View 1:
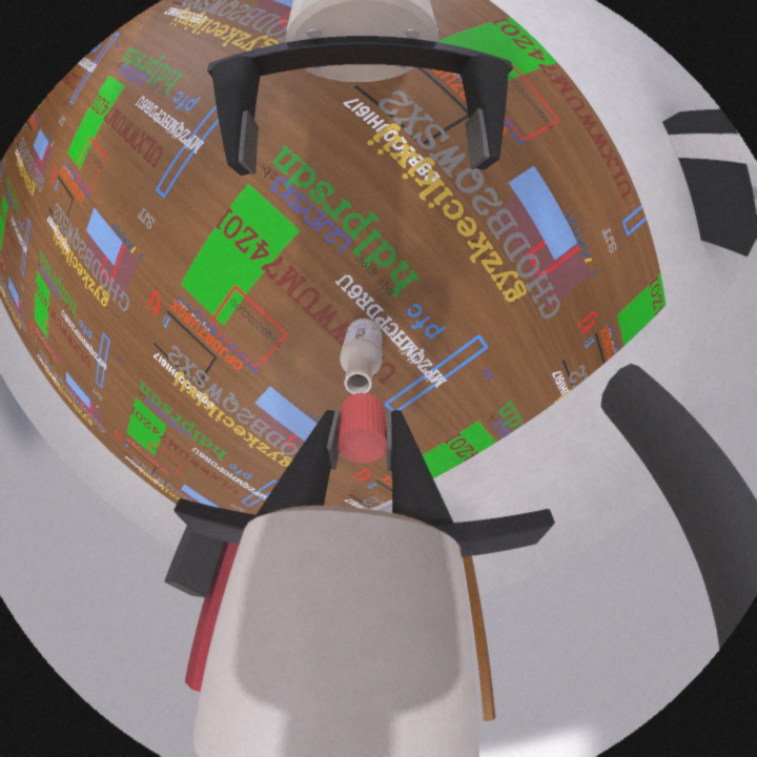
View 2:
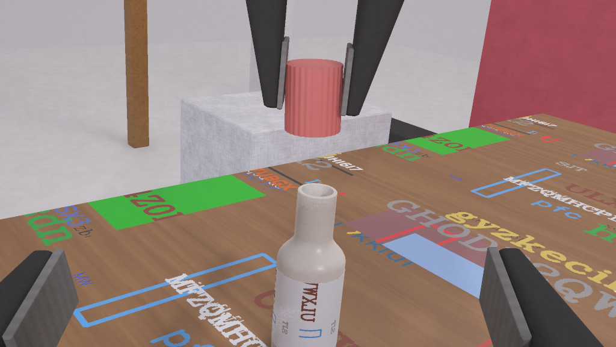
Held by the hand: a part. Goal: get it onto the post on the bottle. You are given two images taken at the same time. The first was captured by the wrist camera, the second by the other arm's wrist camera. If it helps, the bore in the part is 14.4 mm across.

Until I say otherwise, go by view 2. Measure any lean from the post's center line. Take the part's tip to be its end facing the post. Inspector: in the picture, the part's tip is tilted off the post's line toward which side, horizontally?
Right
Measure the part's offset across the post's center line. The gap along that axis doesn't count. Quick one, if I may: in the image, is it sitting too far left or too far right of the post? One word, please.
left
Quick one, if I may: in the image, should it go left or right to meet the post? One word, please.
right
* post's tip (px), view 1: [357, 384]
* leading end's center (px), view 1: [362, 410]
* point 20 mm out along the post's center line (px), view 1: [354, 408]
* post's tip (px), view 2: [317, 190]
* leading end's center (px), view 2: [312, 129]
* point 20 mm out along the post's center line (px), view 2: [322, 135]
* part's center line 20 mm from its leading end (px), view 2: [314, 70]
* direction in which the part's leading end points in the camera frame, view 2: [-0.02, 0.94, 0.35]
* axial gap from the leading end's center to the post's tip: 22.1 mm
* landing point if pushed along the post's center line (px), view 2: [307, 189]
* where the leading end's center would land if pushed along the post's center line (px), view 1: [364, 383]
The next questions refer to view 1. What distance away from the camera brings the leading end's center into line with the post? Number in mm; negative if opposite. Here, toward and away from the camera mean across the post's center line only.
1.0
